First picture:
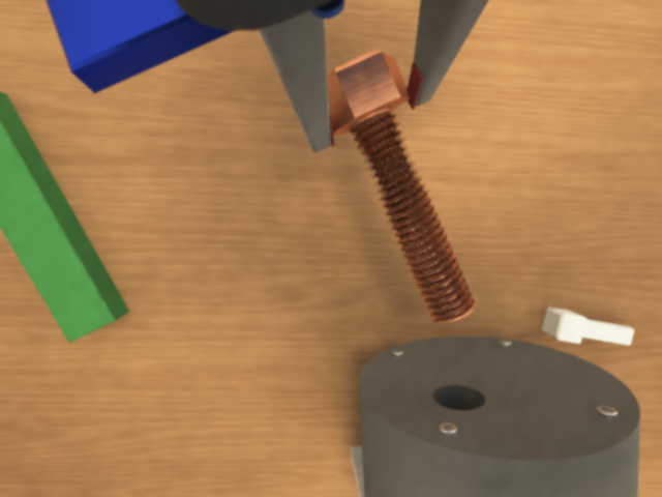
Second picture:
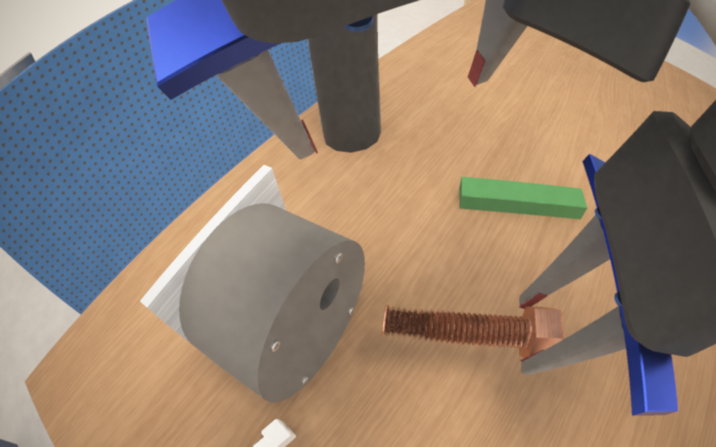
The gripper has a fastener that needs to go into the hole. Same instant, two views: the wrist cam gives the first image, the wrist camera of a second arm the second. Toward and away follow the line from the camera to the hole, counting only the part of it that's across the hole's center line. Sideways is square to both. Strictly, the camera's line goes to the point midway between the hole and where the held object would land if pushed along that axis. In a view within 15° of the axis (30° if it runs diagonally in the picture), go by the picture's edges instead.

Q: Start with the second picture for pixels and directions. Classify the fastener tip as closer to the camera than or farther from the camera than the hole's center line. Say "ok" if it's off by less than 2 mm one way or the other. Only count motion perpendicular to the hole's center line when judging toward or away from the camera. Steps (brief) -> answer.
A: The second picture: leading end at x=383, y=320, hole at x=329, y=294
The first picture: leading end at x=453, y=312, hole at x=458, y=397
Let g be the gap along the axis, d the offset away from the second picture's camera, and s the offset downward in the second picture
s ≈ -0.5 mm
In the second picture it looks 28.2 mm out along the axis: 0.93 g + 0.36 d = 28.2
In the first picture it looks -0.8 mm across the axis (right is positive): -0.66 d + 0.75 s = -0.8
Solving: g = 30.1 mm, d = 0.6 mm
=> ok
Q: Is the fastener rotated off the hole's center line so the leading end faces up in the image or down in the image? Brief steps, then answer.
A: Leading end at x=383, y=320
50 mm back along its center line: x=488, y=330
If it were straight, that would be at x=480, y=365
The difference has a component of 35.8 px up in the image
At about 2.16 px/mm, that's 35.8 / 2.16 = 16.6 mm
Its back end leans asin(16.6 / 50) = 19° that way, so its leading end points down in the image
=> Down
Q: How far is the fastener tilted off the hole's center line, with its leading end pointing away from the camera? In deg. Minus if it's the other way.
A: -8
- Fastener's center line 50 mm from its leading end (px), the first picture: x=394, y=175
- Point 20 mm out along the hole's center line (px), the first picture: x=456, y=341
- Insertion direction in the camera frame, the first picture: [0.06, 0.99, 0.12]
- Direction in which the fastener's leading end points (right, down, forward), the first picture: [0.42, 0.90, 0.13]
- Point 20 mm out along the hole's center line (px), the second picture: x=364, y=312
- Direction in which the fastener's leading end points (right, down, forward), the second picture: [-0.98, -0.10, 0.15]
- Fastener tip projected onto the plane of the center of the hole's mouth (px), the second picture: x=330, y=293
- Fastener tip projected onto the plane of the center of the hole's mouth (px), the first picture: x=455, y=396
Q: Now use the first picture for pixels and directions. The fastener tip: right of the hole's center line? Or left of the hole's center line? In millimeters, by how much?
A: Left, 0.8 mm
